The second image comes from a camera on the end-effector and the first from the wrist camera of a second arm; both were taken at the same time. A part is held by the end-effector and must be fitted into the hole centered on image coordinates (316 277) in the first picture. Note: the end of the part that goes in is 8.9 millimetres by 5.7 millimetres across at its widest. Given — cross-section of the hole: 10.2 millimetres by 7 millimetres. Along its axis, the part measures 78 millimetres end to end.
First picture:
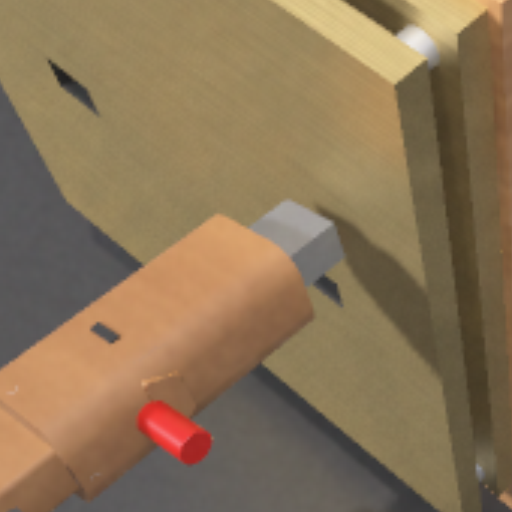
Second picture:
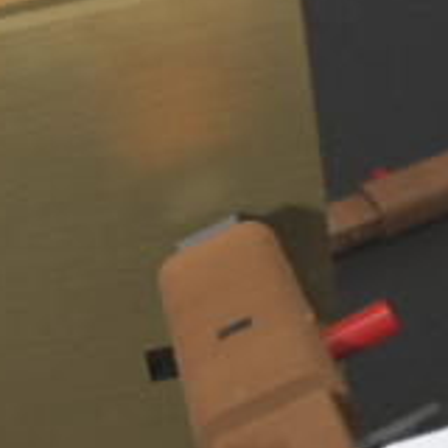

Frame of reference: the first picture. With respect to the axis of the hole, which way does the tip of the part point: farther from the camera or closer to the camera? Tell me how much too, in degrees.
farther, 5.6°

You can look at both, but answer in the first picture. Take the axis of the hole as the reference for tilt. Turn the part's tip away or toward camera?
toward

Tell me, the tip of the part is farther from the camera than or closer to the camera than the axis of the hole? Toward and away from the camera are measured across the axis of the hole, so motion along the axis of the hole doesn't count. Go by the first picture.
closer

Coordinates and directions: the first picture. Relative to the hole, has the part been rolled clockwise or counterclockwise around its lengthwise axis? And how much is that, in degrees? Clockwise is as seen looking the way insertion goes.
counterclockwise, 15.0°

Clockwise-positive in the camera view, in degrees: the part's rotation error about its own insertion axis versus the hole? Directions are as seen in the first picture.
-15.0°

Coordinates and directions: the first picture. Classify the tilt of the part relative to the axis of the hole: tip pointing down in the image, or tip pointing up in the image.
down
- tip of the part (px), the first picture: (316, 227)
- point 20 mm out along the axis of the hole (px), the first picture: (211, 369)
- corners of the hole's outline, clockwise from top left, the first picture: (287, 245), (337, 284), (344, 309), (295, 271)
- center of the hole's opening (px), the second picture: (180, 360)
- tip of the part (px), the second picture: (213, 243)
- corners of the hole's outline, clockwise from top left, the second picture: (143, 351), (210, 336), (216, 369), (151, 383)
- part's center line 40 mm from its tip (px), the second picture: (275, 422)
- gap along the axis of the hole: 2.4 mm
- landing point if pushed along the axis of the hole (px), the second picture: (210, 233)
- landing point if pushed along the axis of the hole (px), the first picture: (330, 215)
